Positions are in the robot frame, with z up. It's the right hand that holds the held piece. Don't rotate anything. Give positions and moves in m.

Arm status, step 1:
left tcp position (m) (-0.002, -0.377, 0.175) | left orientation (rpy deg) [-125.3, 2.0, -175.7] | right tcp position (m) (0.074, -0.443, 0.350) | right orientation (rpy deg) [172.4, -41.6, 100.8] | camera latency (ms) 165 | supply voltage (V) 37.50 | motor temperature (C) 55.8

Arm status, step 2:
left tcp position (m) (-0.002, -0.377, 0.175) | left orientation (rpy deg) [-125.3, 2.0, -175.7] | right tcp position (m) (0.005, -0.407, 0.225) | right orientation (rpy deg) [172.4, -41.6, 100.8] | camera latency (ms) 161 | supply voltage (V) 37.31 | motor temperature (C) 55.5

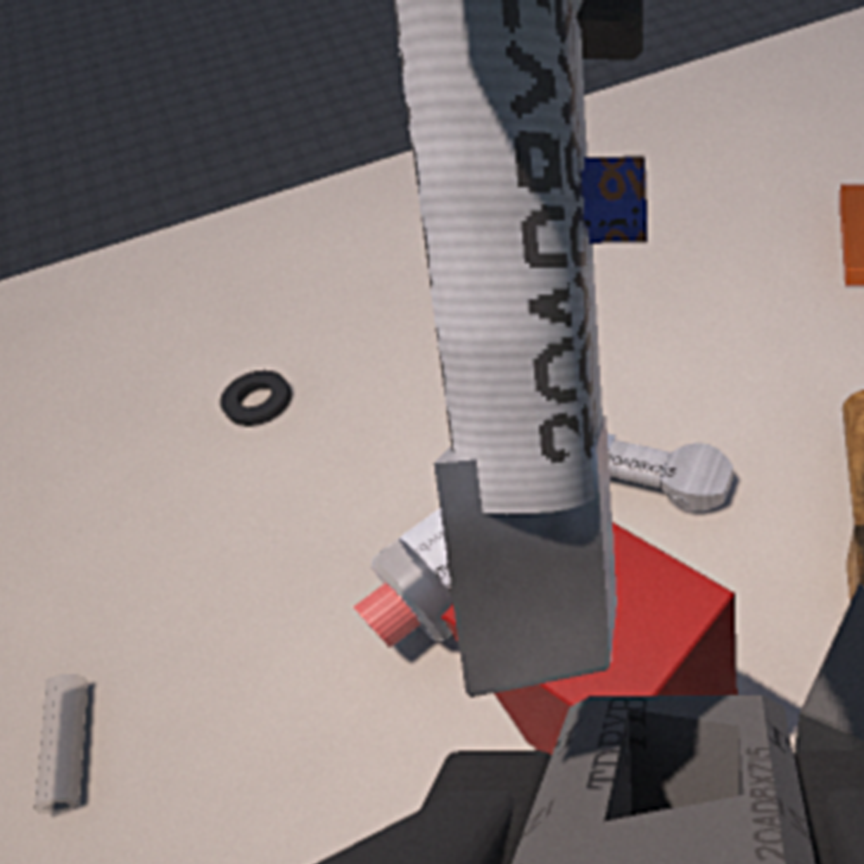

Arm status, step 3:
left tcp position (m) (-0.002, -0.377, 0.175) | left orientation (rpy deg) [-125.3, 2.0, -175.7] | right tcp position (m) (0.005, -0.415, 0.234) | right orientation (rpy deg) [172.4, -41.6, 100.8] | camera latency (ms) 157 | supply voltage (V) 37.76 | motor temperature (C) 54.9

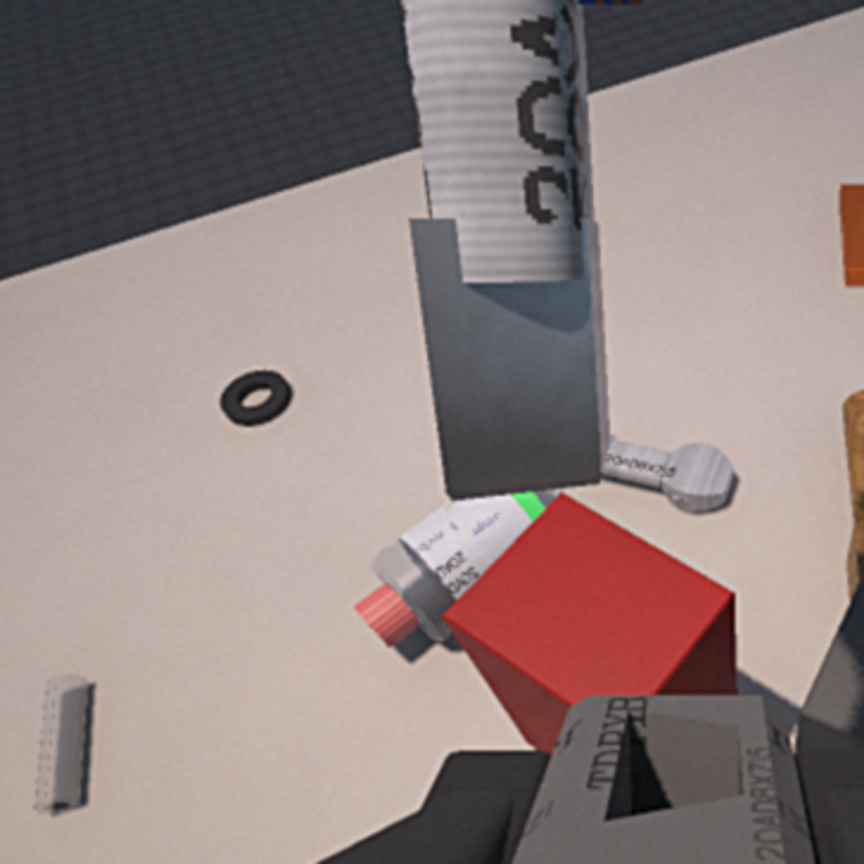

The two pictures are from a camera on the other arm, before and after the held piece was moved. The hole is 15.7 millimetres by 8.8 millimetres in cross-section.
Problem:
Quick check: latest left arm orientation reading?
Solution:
[-125.3, 2.0, -175.7]
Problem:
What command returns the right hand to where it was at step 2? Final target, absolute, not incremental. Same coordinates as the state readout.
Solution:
(0.005, -0.407, 0.225)
